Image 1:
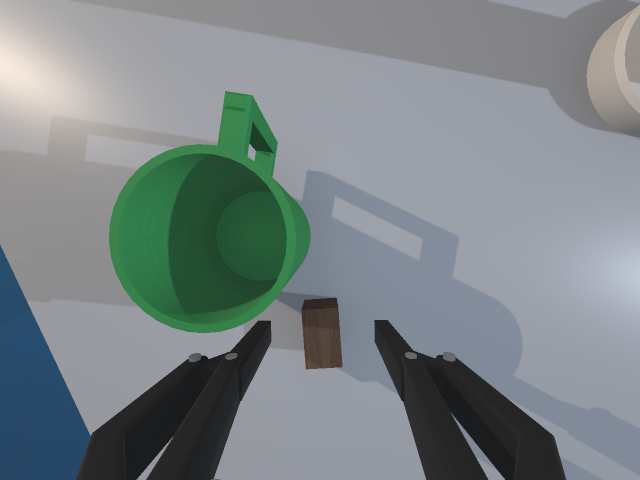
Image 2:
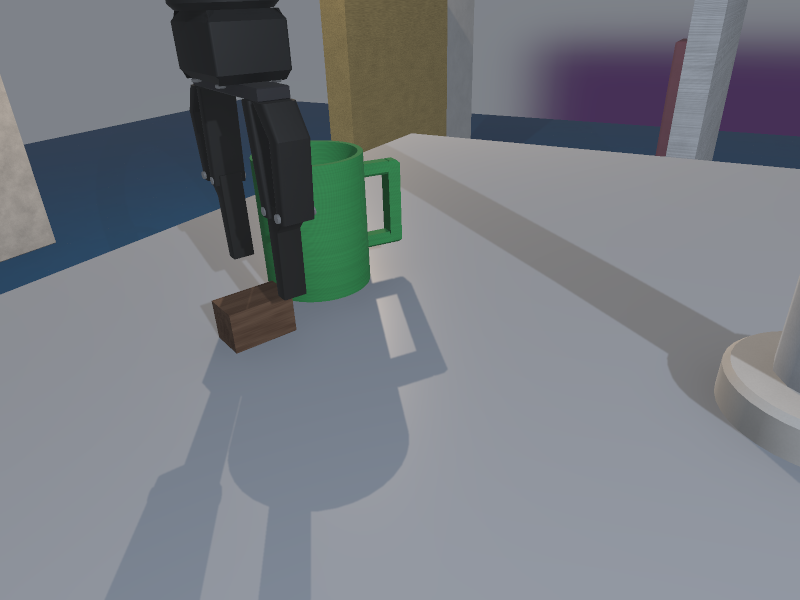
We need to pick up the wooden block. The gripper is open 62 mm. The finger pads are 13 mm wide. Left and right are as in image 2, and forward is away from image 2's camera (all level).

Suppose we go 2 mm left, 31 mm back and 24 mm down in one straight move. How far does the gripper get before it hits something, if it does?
About 29 mm
